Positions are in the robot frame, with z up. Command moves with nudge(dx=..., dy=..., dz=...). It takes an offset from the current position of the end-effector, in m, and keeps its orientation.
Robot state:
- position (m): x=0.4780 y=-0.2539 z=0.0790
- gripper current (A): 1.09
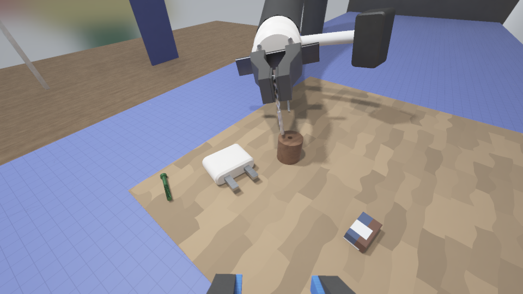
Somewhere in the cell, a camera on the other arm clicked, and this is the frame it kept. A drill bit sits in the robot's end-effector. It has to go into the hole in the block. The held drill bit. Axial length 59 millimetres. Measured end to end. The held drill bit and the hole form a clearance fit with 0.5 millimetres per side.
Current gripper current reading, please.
1.09 A
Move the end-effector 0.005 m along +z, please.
nudge(dx=0.0000, dy=0.0000, dz=0.0050)
